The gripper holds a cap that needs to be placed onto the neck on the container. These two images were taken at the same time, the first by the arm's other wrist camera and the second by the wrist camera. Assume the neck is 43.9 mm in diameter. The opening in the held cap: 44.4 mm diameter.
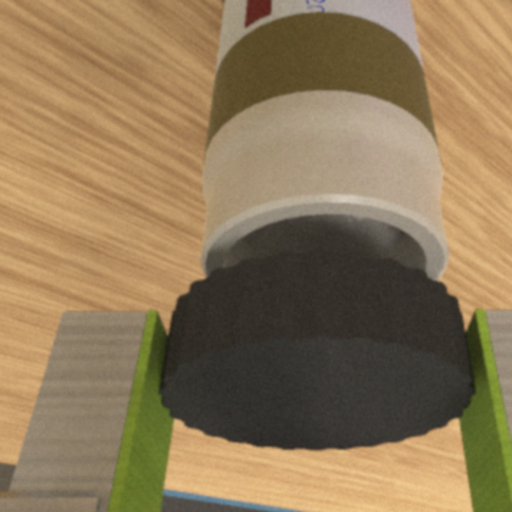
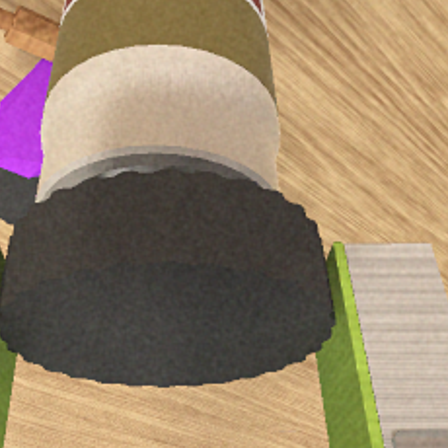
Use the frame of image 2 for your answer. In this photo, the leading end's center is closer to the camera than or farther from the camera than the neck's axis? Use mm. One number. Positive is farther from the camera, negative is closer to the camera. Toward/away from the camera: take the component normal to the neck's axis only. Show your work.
Image 2: leading end at (165, 255), neck at (158, 225)
Image 1: leading end at (317, 328), neck at (325, 271)
Let g be the gap along the axis, d the offset away from image 2's camera, and s the offset to the right in image 2
s ≈ 1.5 mm
In image 2 it looks 4.8 mm out along the axis: 0.86 g + 0.51 d = 4.8
In image 1 it looks 9.8 mm out along the axis: 0.87 g - 0.49 d - 0.02 s = 9.8
Solving: g = 8.5 mm, d = -4.9 mm
So: -4.9
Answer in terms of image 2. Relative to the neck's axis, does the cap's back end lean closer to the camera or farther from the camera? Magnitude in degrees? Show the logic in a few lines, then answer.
If it were straight, the cap would be seen about 62° from end-on
It's seen about 63° from end-on
Its back end leans 63 - 62 = 1° farther from the camera, so its leading end points closer to the camera
So: farther, 1°
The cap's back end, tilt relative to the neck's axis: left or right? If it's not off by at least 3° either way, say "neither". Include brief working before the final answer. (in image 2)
Leading end at (165, 255)
10 mm back along its center line: (165, 315)
If it were straight, that would be at (164, 315)
The difference has a component of 1.1 px right
At about 6.55 px/mm, that's 1.1 / 6.55 = 0.2 mm
Its back end leans asin(0.2 / 10) = 1° that way, so its leading end points left
So: neither
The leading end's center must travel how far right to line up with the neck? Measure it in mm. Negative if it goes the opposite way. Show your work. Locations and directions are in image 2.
Leading end at (165, 255), neck at (158, 225)
Gap along the axis ≈ 8.5 mm
Pushed straight on, it lands at (166, 210)
Its miss has a component of 8.3 px right
Scale that way ≈ 5.71 px/mm
Offset = 8.3 / 5.71 = 1.5 mm
So: -1.5
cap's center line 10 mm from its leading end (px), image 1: (317, 385)
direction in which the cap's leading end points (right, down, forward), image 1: [-0.01, -0.76, 0.65]
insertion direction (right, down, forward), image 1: [-0.03, -0.78, 0.63]
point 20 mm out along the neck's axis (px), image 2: (154, 336)
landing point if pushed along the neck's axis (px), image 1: (316, 284)
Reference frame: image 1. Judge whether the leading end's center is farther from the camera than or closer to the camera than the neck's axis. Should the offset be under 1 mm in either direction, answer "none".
farther
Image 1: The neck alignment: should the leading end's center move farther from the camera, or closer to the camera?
closer
